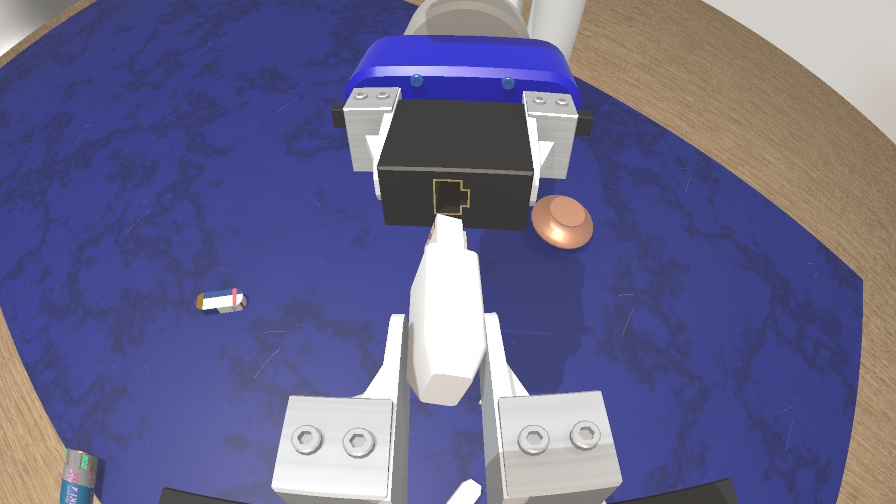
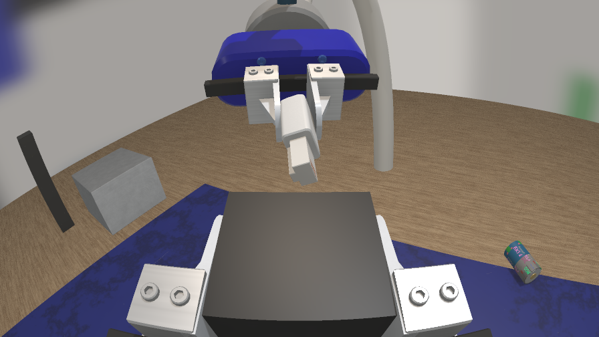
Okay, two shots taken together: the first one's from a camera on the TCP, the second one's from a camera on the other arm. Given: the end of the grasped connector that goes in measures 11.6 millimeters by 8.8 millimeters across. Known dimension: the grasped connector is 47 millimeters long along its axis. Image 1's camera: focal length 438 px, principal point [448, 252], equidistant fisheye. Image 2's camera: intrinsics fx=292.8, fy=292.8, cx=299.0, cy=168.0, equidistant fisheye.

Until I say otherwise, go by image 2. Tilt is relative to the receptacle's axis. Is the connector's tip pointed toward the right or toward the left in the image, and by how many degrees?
Toward the right, 5°
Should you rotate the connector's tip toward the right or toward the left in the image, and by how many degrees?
Toward the left, 5°
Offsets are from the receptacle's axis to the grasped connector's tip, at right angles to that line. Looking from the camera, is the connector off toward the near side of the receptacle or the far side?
Near side
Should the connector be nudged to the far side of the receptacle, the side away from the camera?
Yes
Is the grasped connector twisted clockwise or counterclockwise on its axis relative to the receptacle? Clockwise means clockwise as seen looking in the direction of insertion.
clockwise
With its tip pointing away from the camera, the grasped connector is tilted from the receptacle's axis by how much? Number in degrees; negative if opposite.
7
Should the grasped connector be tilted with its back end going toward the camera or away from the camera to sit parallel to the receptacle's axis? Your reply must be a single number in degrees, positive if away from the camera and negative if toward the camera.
7
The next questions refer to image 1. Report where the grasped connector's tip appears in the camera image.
[442, 233]
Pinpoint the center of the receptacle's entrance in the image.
[447, 197]
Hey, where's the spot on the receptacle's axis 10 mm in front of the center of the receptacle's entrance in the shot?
[445, 220]
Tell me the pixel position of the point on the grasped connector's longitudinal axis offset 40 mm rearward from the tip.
[444, 360]
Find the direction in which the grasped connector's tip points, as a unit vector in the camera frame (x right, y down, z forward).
[-0.02, -0.65, 0.76]
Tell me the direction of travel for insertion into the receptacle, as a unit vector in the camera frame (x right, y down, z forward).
[0.06, -0.73, 0.68]
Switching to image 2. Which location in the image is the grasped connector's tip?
[305, 174]
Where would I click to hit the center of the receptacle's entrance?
[305, 212]
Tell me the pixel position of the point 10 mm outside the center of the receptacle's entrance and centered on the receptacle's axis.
[305, 191]
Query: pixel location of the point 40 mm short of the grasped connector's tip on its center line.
[297, 112]
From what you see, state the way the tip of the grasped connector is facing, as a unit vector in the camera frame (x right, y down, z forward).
[0.08, 0.72, -0.69]
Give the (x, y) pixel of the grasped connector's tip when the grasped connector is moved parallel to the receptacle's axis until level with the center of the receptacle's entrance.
[306, 208]
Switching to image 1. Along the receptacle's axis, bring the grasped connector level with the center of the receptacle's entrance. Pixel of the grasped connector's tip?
[447, 192]
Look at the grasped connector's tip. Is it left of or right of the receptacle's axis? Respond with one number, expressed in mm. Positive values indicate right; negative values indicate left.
-0.4
